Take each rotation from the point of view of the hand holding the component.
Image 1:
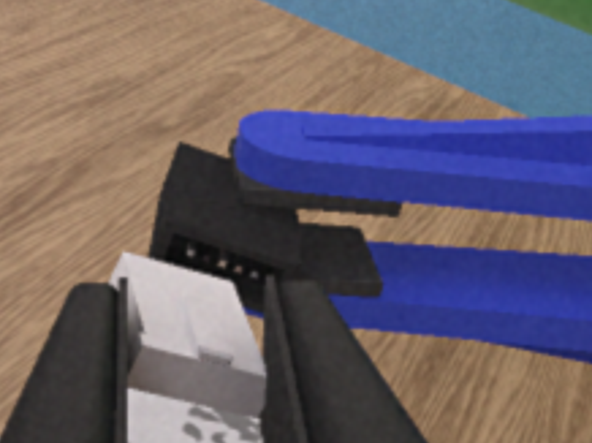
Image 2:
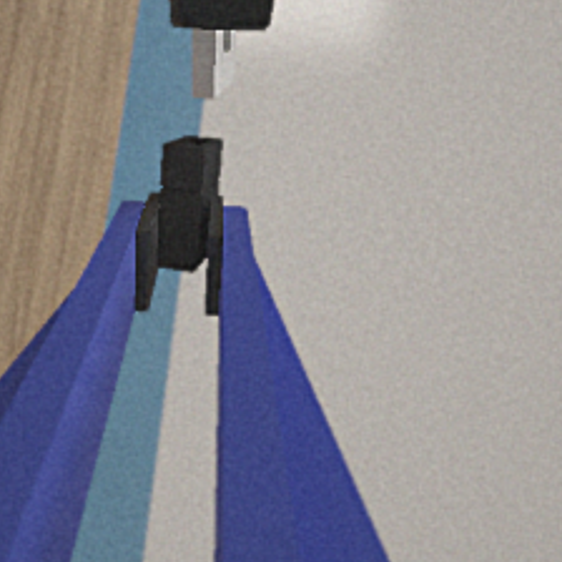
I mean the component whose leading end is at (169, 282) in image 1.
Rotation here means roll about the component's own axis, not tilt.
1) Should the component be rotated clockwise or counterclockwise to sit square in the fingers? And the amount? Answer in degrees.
Counterclockwise, 23 deg
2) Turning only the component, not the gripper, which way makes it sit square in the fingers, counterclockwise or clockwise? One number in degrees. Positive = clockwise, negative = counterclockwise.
-23
